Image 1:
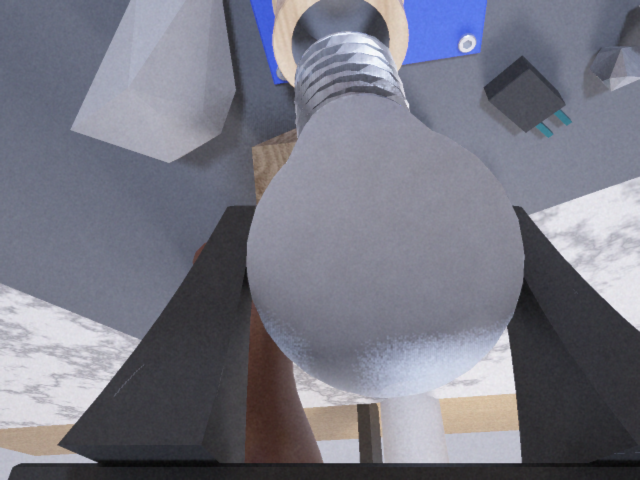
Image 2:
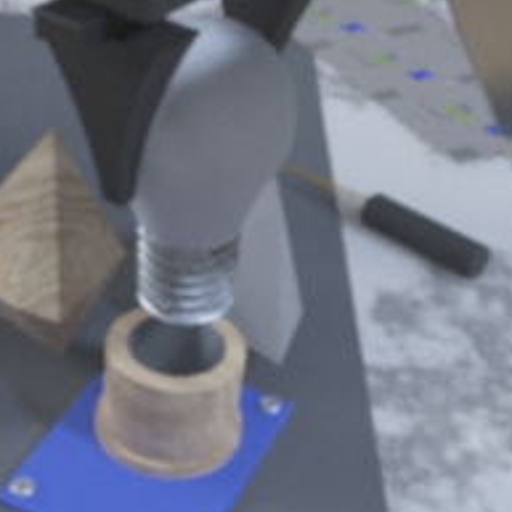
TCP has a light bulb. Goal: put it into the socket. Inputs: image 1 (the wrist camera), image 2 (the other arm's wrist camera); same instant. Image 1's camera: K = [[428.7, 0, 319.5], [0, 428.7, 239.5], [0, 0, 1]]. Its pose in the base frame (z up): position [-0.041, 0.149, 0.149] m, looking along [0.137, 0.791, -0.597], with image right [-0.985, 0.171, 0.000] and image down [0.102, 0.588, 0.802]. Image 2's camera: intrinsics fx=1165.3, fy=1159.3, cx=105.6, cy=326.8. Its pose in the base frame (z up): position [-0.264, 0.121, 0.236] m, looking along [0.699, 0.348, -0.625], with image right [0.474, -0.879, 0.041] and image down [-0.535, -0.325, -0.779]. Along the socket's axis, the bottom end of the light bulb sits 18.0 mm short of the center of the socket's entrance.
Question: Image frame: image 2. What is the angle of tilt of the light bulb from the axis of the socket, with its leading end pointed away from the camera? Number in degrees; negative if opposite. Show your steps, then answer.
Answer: If it were straight, the light bulb would be seen about 53° from end-on
It's seen about 49° from end-on
Its tail end leans 53 - 49 = 4° towards the camera, so its leading end points away from the camera
=> 4

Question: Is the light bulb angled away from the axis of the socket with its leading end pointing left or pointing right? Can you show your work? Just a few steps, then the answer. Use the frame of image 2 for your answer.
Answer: Leading end at (186, 295)
50 mm back along its center line: (195, 133)
If it were straight, that would be at (204, 126)
The difference has a component of 8.1 px left
At about 4.28 px/mm, that's 8.1 / 4.28 = 1.9 mm
Its tail end leans asin(1.9 / 50) = 2° that way, so its leading end points right
=> right

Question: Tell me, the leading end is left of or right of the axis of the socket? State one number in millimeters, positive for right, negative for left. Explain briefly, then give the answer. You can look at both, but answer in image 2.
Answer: Leading end at (186, 295), socket at (176, 344)
Gap along the axis ≈ 18.0 mm
Pushed straight in, it lands at (180, 347)
Its miss has a component of 4.4 px right
Scale that way ≈ 3.68 px/mm
Offset = 4.4 / 3.68 = 1.2 mm
=> 1.2

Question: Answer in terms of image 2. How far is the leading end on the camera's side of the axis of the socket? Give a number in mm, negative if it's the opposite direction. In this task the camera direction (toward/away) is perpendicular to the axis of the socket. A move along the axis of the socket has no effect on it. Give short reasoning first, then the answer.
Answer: Image 2: leading end at (186, 295), socket at (176, 344)
Image 1: leading end at (344, 78), socket at (340, 46)
Let g be the gap along the axis, d the offset away from image 2's camera, and s the offset to the right in image 2
s ≈ 1.2 mm
In image 2 it looks 13.2 mm out along the axis: 0.77 g + 0.63 d = 13.2
In image 1 it looks 0.5 mm across the axis (right is positive): -0.89 d - 0.45 s = 0.5
Solving: g = 18.1 mm, d = -1.2 mm
=> 1.2
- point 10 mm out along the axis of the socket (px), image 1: (341, 66)
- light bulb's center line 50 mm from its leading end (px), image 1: (375, 236)
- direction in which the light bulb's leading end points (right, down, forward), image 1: [-0.08, -0.80, 0.60]
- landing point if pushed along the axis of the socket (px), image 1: (341, 41)
